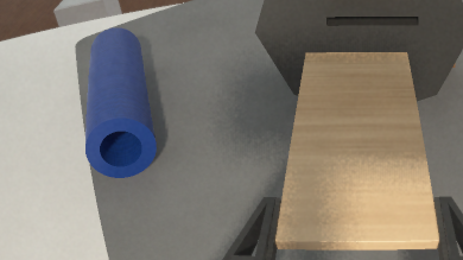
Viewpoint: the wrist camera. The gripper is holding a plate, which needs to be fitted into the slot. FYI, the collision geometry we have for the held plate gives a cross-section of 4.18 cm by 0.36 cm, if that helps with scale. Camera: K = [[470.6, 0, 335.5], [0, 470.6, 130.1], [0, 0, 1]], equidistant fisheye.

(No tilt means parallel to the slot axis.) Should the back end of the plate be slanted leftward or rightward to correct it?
It should be slanted leftward.
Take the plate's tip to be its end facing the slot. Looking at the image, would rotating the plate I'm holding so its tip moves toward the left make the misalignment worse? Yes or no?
Yes
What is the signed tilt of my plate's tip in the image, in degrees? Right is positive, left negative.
-3.1°
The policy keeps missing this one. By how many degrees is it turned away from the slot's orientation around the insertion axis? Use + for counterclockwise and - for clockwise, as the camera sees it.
-1.6°
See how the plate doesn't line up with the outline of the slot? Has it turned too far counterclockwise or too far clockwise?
clockwise
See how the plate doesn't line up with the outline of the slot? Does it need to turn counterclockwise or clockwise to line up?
counterclockwise
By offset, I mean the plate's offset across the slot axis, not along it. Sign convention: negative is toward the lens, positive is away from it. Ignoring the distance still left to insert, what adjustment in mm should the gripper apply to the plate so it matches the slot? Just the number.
-2.6
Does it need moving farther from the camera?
No.
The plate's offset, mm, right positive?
-5.8 mm
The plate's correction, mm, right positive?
5.8 mm
